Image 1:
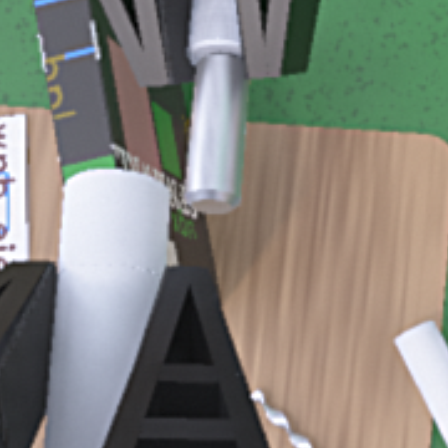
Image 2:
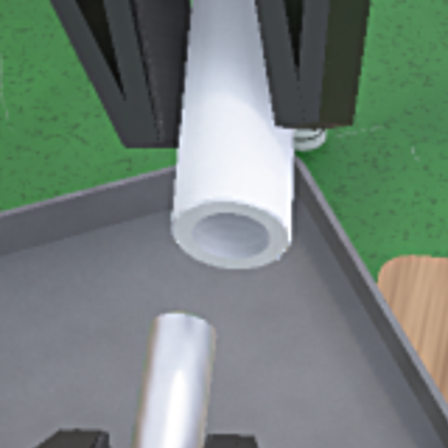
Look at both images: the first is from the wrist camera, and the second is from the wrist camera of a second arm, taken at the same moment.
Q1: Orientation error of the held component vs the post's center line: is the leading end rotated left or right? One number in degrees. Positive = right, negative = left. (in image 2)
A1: 3
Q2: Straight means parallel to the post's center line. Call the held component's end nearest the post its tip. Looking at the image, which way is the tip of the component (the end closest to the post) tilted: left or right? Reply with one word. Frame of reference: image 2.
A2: right
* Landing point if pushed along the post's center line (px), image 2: x=228, y=257
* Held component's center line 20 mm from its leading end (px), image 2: x=239, y=109
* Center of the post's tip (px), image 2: x=184, y=324
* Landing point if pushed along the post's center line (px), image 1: x=120, y=169
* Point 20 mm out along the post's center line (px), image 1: x=201, y=332
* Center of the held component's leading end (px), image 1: x=118, y=189
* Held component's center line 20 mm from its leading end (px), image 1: x=109, y=326
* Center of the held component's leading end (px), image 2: x=231, y=236
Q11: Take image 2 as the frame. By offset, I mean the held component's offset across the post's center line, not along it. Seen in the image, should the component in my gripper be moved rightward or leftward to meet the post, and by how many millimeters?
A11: Leftward, 4 mm
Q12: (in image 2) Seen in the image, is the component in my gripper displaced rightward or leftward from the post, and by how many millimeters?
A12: Rightward, 4 mm
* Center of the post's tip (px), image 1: x=212, y=206
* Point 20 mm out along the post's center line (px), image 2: x=201, y=201
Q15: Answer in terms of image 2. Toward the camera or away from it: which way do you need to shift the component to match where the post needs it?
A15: Away
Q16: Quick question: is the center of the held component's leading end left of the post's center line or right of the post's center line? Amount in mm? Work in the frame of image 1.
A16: 13 mm left
